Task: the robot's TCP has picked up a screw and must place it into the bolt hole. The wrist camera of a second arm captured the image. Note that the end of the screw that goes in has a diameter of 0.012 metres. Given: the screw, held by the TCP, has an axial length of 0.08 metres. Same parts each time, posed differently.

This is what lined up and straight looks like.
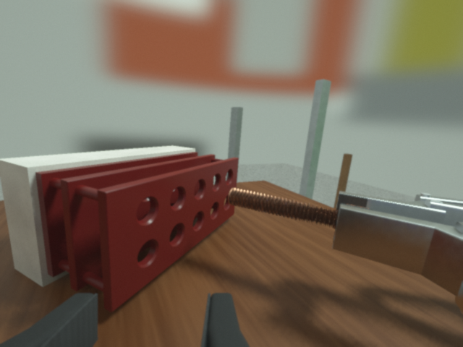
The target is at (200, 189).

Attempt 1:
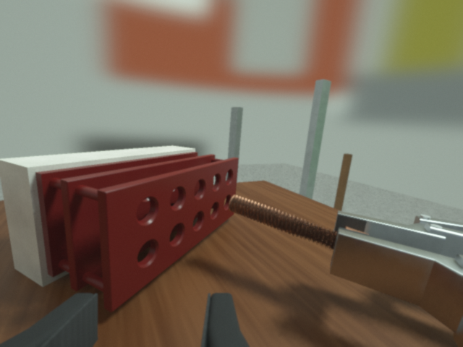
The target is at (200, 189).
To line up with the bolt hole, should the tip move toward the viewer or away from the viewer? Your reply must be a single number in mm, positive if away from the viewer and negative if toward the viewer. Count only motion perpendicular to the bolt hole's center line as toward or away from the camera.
-1.8

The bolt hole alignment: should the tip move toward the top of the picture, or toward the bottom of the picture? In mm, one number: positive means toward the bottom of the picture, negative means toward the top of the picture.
-4.1

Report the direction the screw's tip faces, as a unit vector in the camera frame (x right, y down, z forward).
[-0.86, -0.26, 0.43]

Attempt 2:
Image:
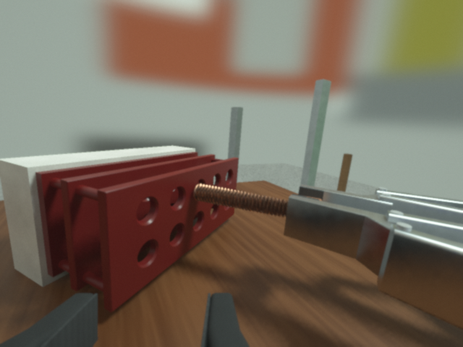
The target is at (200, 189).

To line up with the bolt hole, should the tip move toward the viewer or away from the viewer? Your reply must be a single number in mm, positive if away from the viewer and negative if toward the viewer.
5.3

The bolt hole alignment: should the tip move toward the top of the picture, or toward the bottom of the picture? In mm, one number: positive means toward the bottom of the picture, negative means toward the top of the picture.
-2.2

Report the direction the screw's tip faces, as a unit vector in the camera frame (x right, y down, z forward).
[-0.93, -0.14, 0.33]

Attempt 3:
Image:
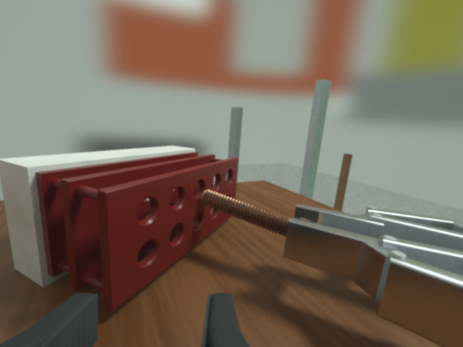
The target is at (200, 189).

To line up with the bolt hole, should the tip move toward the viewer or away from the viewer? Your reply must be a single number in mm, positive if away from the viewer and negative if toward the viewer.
-6.2

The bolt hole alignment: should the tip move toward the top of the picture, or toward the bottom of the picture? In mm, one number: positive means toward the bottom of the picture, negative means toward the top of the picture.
-4.4

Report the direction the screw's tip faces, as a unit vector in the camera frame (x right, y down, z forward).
[-0.87, -0.28, 0.40]

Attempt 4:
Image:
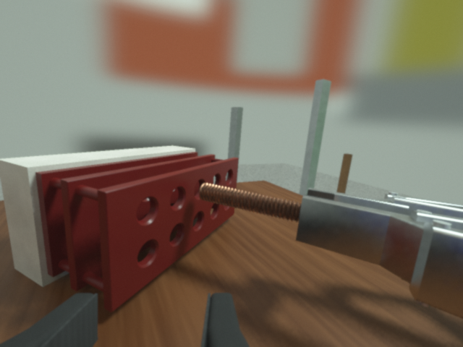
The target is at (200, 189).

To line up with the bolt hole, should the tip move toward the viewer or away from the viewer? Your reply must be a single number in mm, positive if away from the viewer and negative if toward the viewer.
8.3

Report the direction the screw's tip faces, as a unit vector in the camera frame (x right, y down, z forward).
[-0.90, -0.16, 0.40]

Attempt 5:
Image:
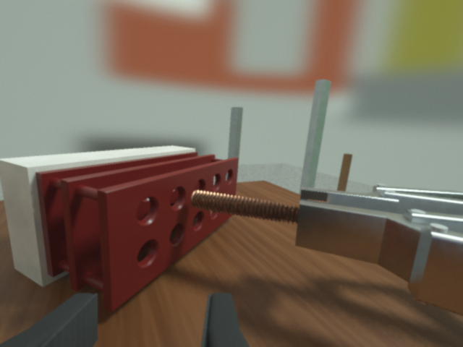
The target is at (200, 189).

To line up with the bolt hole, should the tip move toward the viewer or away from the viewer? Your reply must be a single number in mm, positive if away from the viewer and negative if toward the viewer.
13.9

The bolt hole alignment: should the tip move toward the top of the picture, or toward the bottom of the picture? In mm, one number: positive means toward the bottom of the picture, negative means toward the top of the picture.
-7.2

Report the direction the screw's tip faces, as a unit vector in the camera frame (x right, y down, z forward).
[-0.94, -0.10, 0.31]

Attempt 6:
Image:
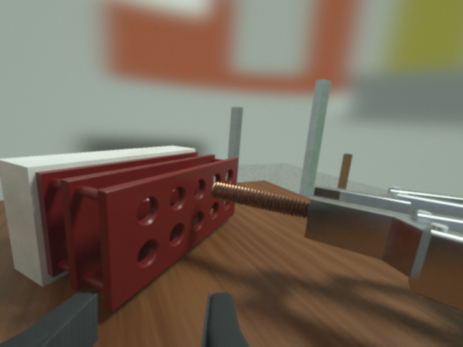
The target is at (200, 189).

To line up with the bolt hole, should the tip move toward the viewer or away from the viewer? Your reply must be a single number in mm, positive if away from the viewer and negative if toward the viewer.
-1.7

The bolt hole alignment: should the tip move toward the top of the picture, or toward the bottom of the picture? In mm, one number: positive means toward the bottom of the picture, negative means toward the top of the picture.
1.6

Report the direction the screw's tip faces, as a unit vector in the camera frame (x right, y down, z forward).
[-0.90, -0.16, 0.40]

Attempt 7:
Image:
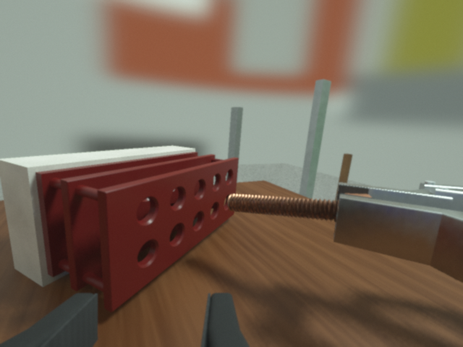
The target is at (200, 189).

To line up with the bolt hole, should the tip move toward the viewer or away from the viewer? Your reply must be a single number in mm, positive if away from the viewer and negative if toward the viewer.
-1.5

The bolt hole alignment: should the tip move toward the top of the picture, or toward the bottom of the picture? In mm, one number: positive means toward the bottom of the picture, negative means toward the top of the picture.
-4.2

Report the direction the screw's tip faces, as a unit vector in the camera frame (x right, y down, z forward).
[-0.87, 0.00, 0.50]
